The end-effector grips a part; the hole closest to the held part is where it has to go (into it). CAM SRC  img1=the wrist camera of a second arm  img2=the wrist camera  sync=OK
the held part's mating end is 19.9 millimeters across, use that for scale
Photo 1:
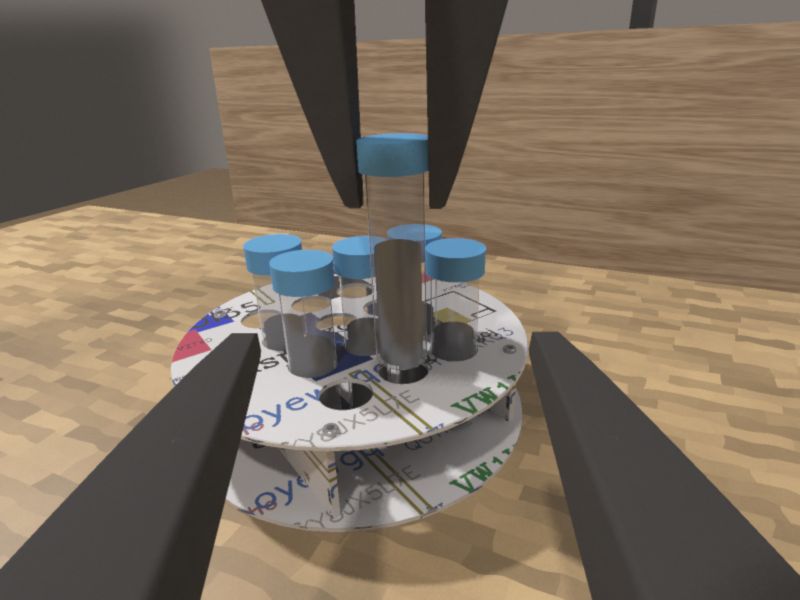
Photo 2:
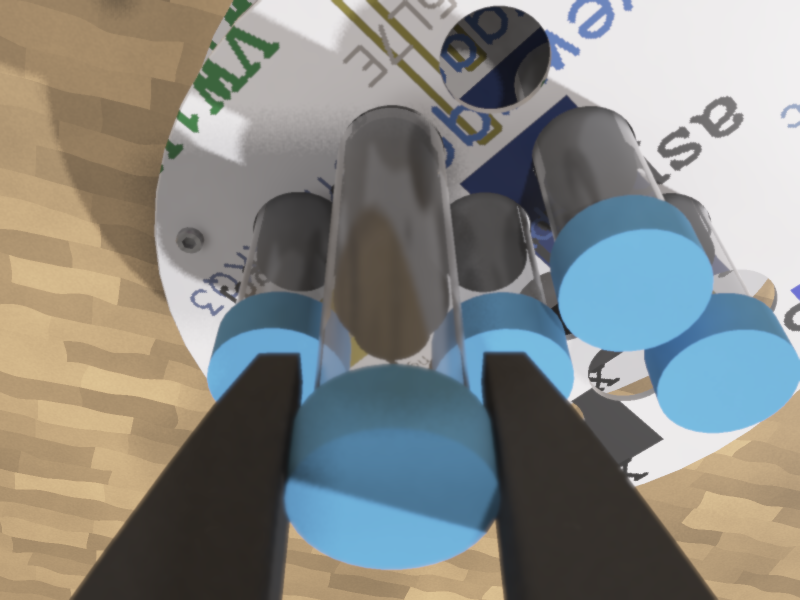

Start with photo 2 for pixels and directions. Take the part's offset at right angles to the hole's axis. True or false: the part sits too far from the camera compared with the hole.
False
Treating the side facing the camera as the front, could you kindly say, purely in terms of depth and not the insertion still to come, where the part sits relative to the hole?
In front of it
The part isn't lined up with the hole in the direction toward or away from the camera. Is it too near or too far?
Too near
